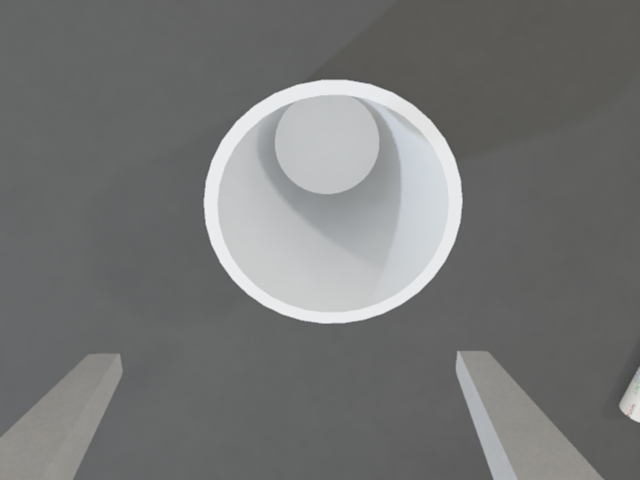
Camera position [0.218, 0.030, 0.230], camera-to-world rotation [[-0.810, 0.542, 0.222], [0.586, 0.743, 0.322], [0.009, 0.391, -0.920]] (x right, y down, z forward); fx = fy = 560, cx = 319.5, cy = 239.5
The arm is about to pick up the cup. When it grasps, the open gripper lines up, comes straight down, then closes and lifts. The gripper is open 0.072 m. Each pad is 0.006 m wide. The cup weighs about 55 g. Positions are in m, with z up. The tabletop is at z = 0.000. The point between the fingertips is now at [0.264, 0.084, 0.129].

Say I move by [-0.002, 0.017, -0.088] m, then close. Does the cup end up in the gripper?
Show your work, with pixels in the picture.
Open fingertips: [232, 248] and [427, 247]
Their height above the table: 0.041 m
Way in: clear.
The fingers overlap it by 0.043 m from their tips.
They meet a corner or a slope.
That's too steep for friction to hold.
Answer: No

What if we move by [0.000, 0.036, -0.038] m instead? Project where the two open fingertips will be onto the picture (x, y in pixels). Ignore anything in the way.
[247, 368] and [488, 367]

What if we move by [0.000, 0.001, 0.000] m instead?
[125, 366] and [459, 363]
